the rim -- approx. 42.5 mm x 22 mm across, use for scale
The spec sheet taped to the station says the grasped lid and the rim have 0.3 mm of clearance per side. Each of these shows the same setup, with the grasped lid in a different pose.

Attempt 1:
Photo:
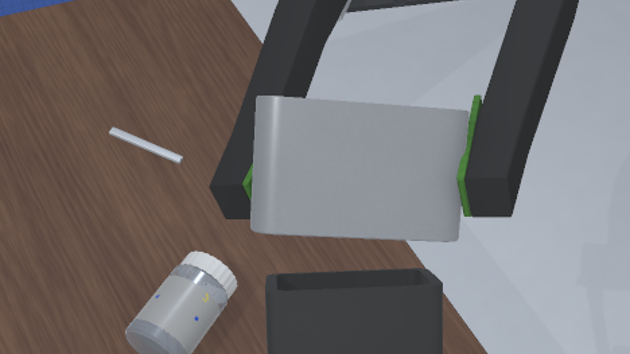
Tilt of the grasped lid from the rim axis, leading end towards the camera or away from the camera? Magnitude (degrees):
0°
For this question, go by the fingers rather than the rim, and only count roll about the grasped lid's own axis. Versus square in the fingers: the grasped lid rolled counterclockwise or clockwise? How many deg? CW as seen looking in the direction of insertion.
counterclockwise, 28°
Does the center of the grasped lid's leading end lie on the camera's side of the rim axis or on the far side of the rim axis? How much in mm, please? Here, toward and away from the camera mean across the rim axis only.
camera's side, 8 mm
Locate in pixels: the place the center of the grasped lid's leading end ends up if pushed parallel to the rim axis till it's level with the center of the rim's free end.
(352, 285)
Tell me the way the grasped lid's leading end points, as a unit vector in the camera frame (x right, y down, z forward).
[-0.07, 0.99, 0.13]

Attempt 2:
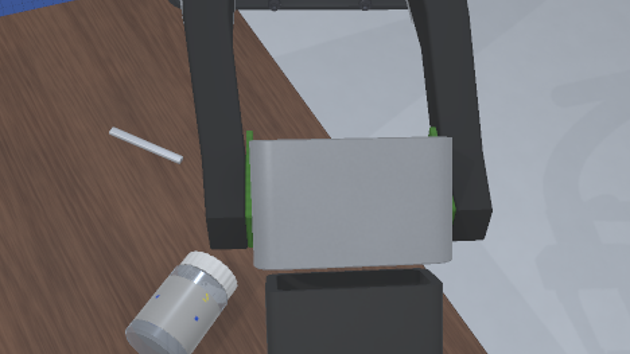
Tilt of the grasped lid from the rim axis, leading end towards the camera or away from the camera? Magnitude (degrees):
0°
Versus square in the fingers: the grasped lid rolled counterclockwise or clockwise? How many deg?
0°
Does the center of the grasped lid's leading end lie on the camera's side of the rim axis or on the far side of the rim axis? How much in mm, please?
0 mm
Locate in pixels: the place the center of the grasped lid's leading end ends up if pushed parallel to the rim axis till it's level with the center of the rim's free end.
(351, 279)
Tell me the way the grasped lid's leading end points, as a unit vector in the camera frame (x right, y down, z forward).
[0.02, 0.99, 0.13]
